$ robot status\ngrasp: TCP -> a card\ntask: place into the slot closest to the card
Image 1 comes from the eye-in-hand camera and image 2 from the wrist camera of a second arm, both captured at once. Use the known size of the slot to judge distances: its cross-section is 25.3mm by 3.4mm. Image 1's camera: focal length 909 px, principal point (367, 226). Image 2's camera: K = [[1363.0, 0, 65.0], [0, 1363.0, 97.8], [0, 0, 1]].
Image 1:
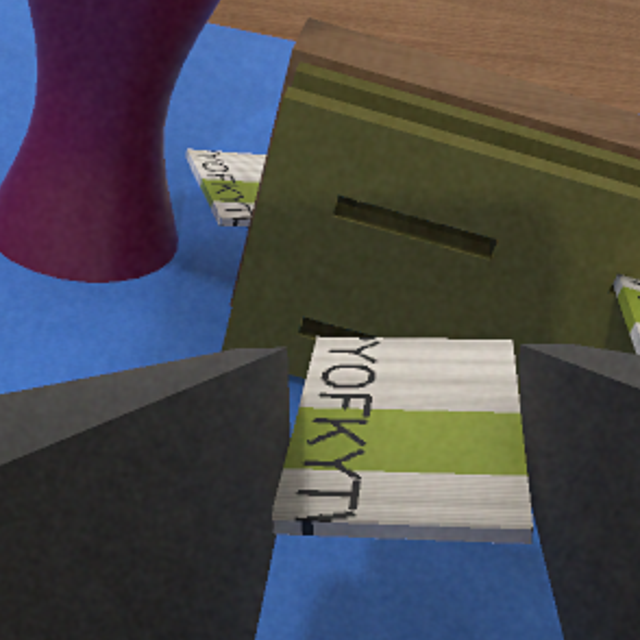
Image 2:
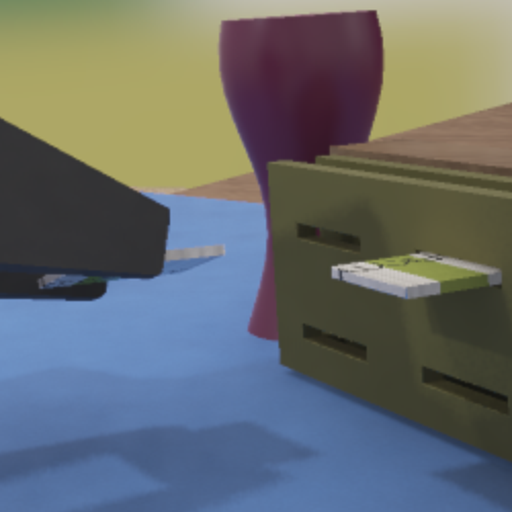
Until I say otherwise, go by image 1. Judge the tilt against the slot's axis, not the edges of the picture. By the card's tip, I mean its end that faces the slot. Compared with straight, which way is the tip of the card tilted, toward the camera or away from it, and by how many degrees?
Away from the camera, 2°
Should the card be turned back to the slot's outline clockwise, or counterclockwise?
clockwise
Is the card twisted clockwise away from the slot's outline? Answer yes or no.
No
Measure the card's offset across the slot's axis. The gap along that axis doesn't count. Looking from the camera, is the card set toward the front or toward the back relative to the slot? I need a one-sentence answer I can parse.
It is set toward the back.
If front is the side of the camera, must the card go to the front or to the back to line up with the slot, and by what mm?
To the front, 0.8 mm.
